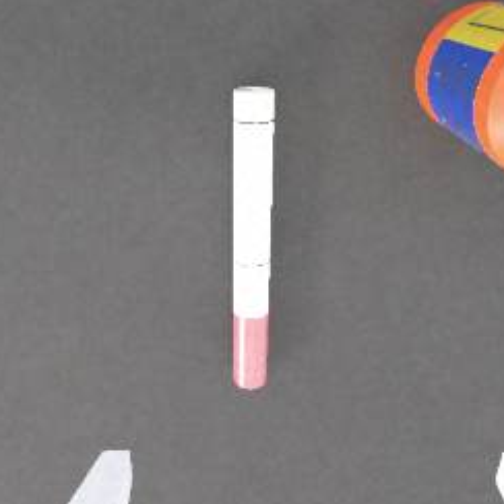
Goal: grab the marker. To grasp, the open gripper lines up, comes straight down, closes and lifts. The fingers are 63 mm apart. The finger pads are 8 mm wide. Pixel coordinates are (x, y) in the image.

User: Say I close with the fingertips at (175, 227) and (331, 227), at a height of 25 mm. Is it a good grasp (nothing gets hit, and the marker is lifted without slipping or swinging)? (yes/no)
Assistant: no
